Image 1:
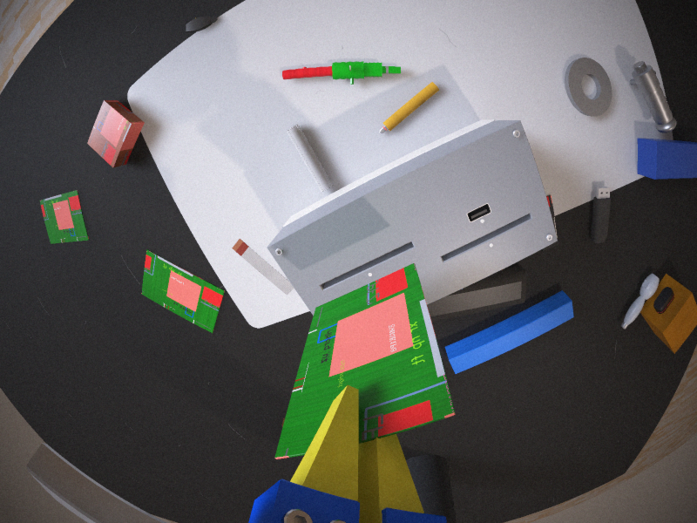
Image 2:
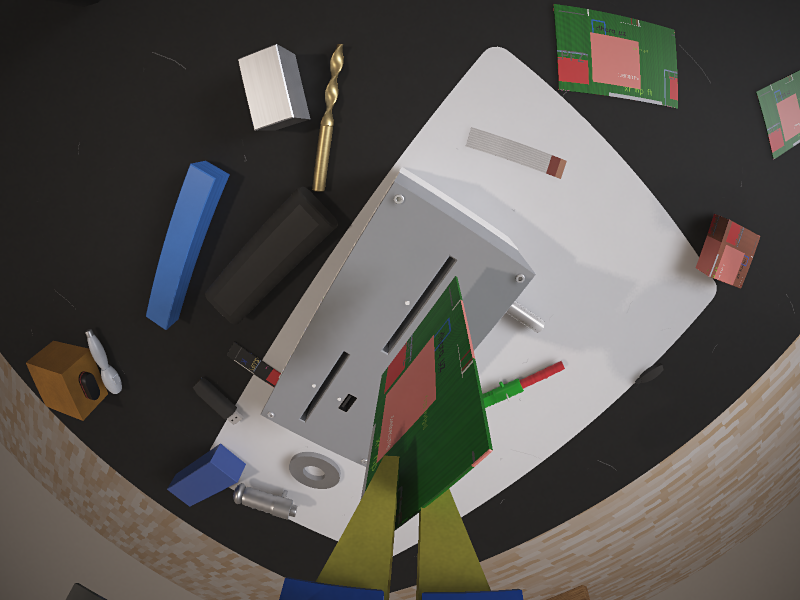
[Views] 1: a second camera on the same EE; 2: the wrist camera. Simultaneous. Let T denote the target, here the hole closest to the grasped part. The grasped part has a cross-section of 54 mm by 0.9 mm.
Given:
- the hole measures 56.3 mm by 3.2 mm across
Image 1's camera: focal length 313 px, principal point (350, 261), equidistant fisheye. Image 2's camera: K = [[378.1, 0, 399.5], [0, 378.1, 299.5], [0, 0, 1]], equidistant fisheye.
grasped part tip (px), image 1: (363, 286)
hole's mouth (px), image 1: (365, 266)
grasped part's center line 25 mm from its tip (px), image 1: (362, 316)
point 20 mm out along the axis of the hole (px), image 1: (365, 284)
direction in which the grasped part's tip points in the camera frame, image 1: [0.06, -0.41, 0.91]
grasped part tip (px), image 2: (417, 329)
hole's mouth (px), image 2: (416, 308)
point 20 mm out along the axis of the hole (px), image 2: (416, 330)
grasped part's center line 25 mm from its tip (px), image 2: (415, 364)
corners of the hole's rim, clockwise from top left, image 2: (449, 256), (455, 260), (387, 353), (382, 350)
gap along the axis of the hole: 21.3 mm
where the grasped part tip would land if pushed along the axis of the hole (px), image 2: (417, 306)
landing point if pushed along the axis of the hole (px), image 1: (364, 268)
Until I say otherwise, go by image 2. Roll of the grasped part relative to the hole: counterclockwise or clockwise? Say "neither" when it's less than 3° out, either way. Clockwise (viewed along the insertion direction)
neither
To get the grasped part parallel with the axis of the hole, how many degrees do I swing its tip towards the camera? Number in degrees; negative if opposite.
0
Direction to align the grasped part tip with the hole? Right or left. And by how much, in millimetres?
0.4 mm left
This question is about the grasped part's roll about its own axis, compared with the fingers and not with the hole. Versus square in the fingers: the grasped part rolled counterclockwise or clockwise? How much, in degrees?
31° clockwise
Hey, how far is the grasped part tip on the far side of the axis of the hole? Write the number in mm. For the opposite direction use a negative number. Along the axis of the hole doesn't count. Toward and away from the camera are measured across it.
-1.0
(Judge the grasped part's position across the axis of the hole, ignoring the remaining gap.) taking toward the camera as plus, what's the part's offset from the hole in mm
+1.0 mm
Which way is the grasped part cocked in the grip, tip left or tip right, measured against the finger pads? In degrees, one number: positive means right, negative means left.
0
